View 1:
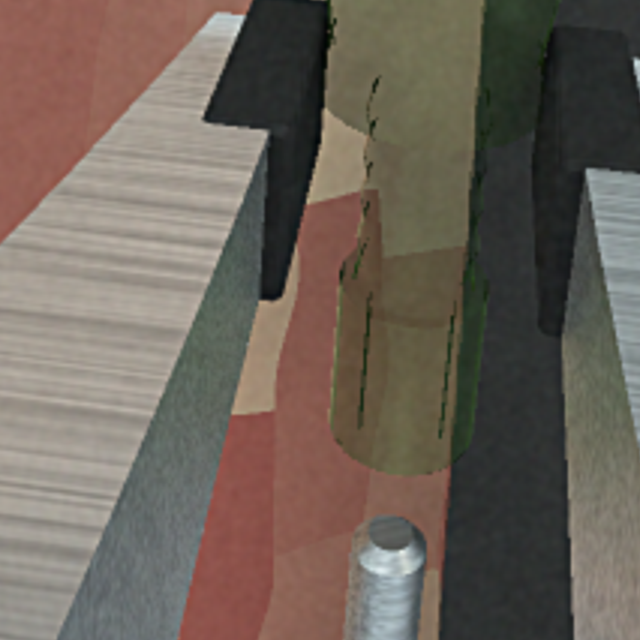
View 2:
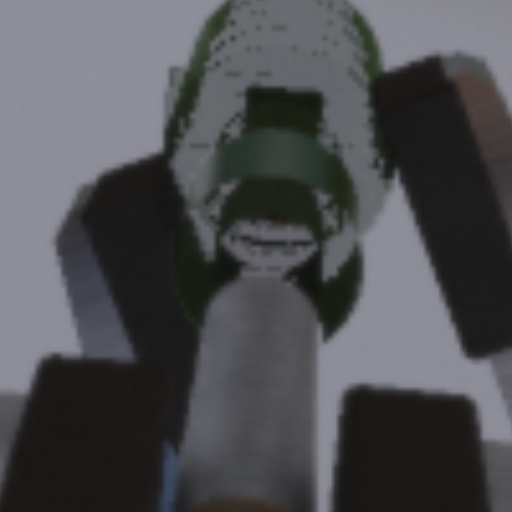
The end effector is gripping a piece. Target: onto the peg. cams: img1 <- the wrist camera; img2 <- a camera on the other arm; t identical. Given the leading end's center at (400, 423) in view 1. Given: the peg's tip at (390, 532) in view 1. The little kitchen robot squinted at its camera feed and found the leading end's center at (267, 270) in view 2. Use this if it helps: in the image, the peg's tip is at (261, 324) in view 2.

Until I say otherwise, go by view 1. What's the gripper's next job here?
It's lined up and straight, so guide it straight on.
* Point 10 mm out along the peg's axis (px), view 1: (401, 425)
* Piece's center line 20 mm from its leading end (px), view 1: (422, 189)
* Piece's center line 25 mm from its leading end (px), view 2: (277, 169)
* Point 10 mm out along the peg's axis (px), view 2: (266, 271)
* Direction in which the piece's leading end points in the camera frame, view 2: [-0.10, 0.20, -0.98]
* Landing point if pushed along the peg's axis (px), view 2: (262, 323)
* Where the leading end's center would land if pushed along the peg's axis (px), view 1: (390, 532)
